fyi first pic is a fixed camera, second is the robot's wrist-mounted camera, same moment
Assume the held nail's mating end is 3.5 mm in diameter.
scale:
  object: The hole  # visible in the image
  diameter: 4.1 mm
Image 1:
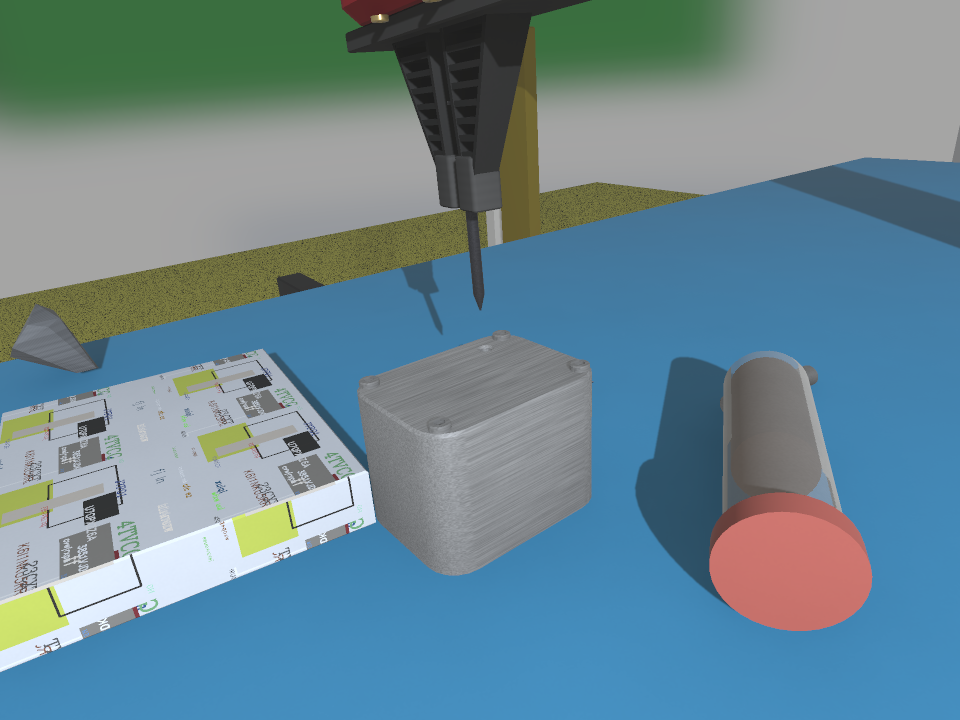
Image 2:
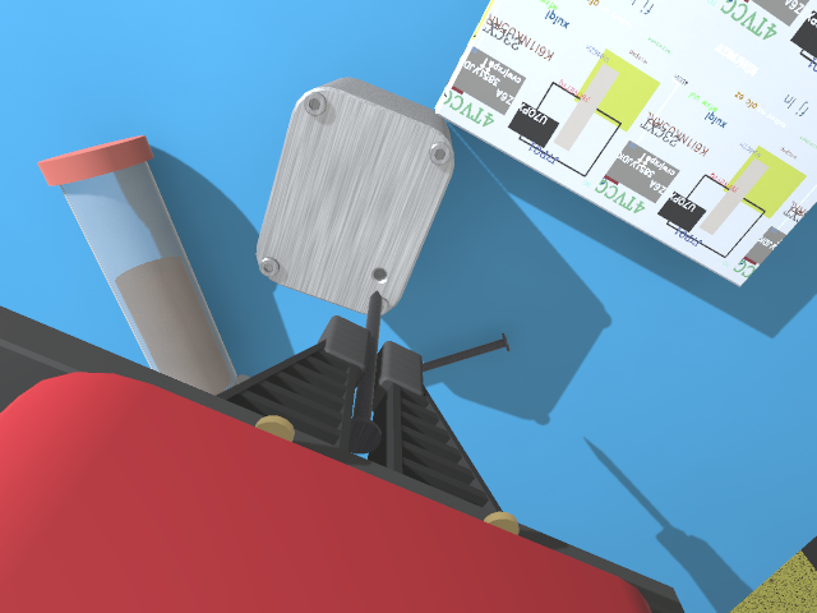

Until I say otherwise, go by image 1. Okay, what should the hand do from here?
Tilt the held nail's rear end 2° closer to the camera, pivoting on its tip. Move the held nail 1 mm right. Then slide it straight in.
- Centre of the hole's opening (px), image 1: (485, 348)
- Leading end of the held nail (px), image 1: (480, 310)
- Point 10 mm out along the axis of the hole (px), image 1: (483, 319)
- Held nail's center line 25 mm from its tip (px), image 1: (473, 230)
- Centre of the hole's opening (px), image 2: (379, 275)
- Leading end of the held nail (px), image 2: (377, 291)
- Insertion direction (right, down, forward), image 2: [0.04, -0.44, 0.90]
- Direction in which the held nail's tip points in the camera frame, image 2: [0.00, -0.46, 0.89]
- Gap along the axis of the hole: 13 mm
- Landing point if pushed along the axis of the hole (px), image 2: (381, 273)
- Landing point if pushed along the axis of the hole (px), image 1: (483, 349)
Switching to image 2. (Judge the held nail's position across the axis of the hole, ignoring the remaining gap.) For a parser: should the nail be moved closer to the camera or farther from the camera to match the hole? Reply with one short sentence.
It should be moved farther from the camera.
